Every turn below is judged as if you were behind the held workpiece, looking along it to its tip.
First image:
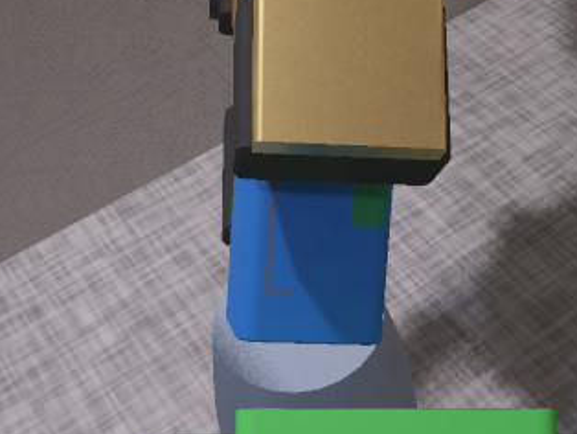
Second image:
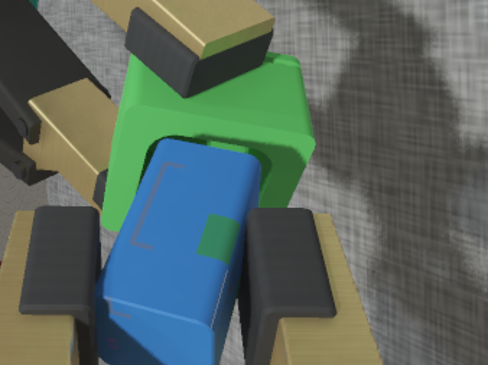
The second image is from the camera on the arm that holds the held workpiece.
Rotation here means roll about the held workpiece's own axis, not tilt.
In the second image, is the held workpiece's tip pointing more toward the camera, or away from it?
Away
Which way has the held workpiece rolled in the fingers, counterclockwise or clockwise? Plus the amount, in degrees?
3° counterclockwise
